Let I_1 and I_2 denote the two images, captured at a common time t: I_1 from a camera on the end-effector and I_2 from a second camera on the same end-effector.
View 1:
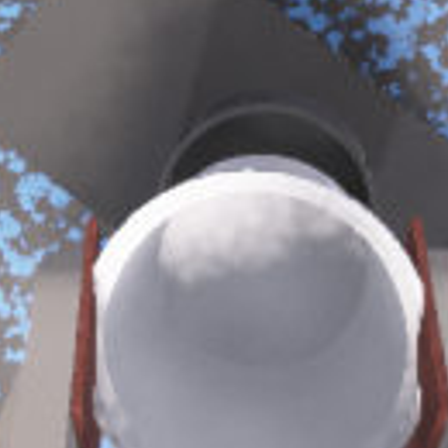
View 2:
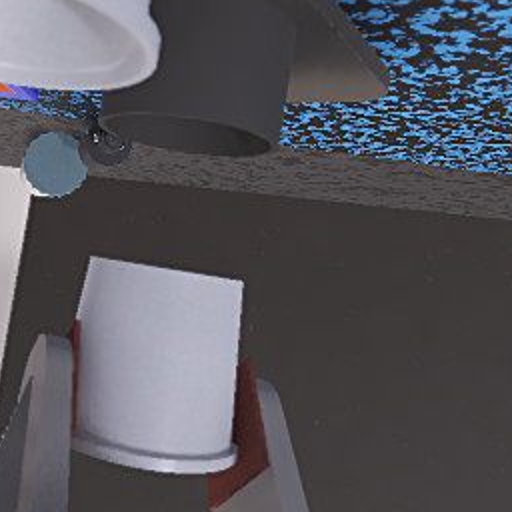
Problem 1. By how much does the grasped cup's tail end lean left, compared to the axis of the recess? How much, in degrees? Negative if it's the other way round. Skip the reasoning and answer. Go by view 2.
0

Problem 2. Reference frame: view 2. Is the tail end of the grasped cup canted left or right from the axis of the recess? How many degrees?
0°

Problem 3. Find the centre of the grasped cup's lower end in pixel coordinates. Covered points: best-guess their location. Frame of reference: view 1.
(262, 264)

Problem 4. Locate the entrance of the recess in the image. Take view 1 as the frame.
(266, 215)

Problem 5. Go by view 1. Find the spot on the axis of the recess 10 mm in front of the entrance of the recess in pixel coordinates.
(264, 230)

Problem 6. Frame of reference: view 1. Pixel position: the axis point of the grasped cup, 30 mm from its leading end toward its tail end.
(254, 337)

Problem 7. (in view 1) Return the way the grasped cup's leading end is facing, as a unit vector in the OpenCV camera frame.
[0.08, -0.06, 1.00]

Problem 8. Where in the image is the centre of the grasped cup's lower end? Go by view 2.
(166, 268)

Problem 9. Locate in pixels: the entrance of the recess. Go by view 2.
(186, 137)

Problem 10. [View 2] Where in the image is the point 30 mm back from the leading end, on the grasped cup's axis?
(141, 419)

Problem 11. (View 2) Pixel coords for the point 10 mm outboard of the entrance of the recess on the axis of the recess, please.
(179, 186)

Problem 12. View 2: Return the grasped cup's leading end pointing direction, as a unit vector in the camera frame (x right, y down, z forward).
[0.16, -0.99, 0.04]

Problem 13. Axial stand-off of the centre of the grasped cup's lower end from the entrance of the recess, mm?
27 mm

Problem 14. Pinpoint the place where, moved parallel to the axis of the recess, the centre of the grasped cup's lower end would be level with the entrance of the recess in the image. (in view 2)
(188, 136)

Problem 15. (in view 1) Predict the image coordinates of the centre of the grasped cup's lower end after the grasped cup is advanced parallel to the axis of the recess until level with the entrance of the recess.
(266, 219)
